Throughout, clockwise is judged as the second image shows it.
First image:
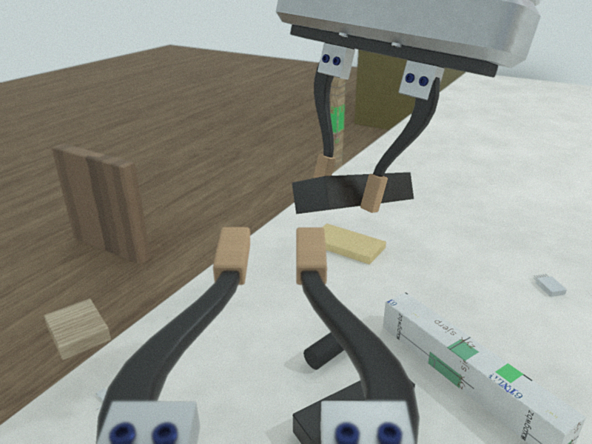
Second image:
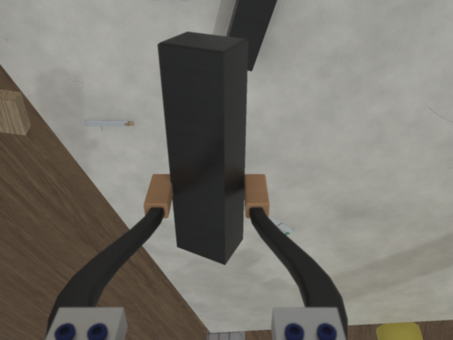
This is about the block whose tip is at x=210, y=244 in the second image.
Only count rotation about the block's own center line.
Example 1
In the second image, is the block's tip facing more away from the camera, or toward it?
away

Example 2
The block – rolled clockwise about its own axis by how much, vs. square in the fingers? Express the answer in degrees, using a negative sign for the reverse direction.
27

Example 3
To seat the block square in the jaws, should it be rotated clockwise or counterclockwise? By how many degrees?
27° counterclockwise
